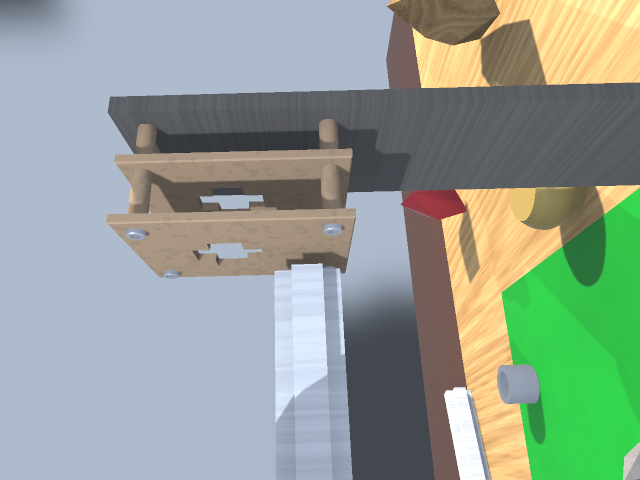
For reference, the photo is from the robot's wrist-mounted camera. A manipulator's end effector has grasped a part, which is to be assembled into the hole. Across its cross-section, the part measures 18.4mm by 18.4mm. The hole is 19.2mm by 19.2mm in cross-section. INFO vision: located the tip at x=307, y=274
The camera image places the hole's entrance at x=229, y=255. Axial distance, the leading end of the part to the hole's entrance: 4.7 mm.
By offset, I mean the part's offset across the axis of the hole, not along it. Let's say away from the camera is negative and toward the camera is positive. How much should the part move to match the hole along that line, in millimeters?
+3 mm

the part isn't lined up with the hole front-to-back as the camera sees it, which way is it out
back, away from the camera

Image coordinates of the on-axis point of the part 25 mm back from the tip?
x=310, y=362

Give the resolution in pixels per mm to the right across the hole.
3.6

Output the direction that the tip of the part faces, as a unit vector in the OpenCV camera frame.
[-0.03, -0.93, 0.37]

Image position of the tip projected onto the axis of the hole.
x=228, y=271

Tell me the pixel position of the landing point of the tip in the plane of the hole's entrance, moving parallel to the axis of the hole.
x=307, y=258
